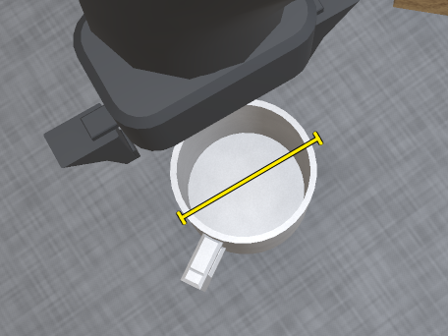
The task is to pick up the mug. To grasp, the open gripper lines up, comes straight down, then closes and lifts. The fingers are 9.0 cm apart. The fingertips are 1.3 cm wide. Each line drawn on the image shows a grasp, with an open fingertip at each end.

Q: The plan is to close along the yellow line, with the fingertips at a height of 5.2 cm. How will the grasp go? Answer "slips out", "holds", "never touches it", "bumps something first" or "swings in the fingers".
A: holds
